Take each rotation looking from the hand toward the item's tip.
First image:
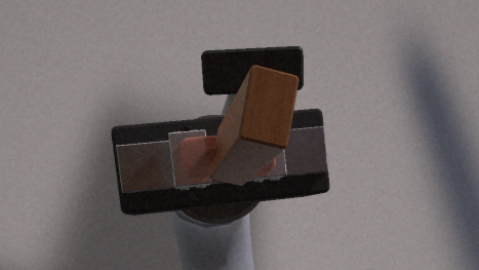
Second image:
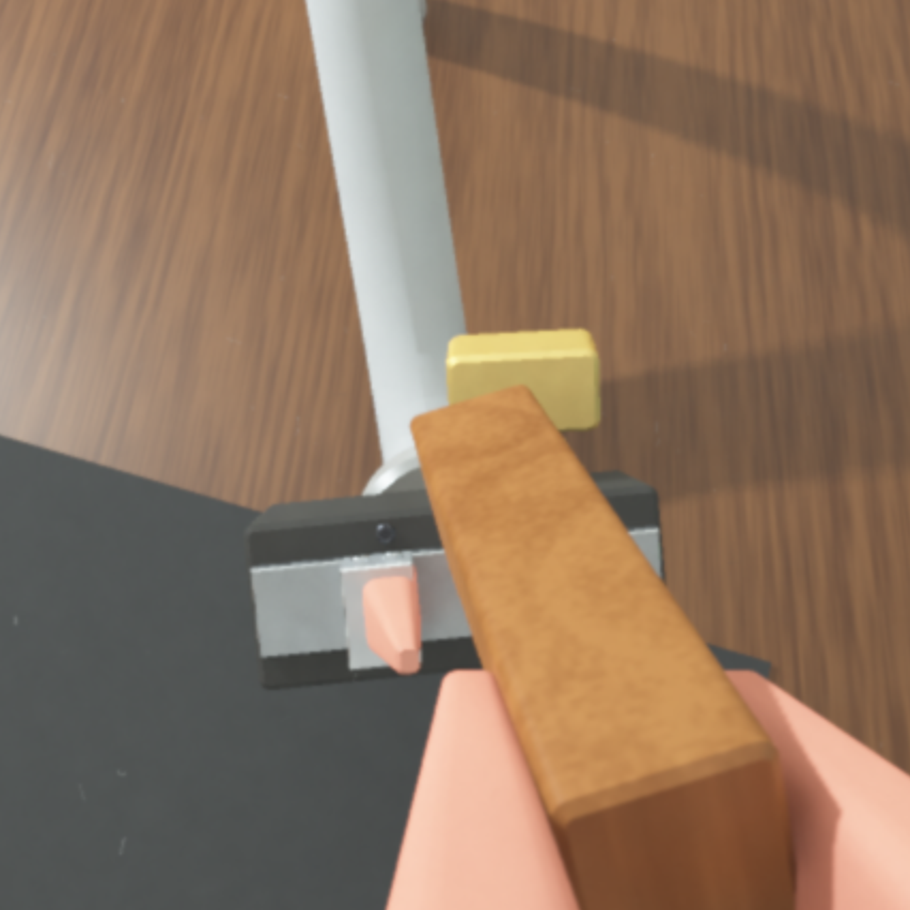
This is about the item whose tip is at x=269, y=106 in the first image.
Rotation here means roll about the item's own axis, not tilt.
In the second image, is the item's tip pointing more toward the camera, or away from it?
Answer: away
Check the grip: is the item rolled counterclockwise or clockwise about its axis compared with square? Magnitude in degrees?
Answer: 17 degrees counterclockwise
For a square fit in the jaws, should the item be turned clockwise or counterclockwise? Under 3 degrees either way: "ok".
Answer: clockwise
